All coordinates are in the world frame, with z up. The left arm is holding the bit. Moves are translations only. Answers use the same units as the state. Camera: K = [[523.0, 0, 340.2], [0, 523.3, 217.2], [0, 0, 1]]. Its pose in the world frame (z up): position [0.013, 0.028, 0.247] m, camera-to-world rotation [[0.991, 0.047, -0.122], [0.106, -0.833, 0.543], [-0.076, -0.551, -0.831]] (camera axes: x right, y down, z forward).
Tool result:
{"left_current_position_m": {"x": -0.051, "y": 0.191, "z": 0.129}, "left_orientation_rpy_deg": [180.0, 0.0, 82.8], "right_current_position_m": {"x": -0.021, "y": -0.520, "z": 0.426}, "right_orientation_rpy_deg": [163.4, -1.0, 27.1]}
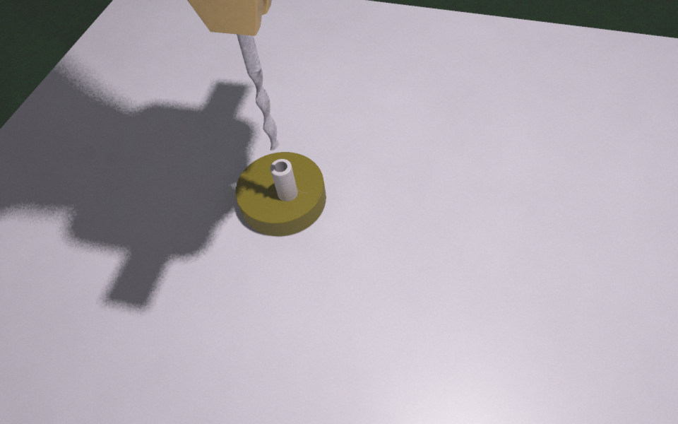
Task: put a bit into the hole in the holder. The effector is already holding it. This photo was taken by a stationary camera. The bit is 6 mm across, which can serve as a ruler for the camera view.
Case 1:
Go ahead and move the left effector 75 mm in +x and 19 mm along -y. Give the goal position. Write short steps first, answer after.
Now at {"x": -0.051, "y": 0.191, "z": 0.129}
Move by {"x": 0.075, "y": -0.019, "z": 0.000}
x: -0.051 + 0.075 = 0.024
y: 0.191 - 0.019 = 0.172
z: 0.129 + 0.000 = 0.129
Answer: {"x": 0.024, "y": 0.172, "z": 0.129}

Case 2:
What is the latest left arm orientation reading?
[180.0, 0.0, 82.8]
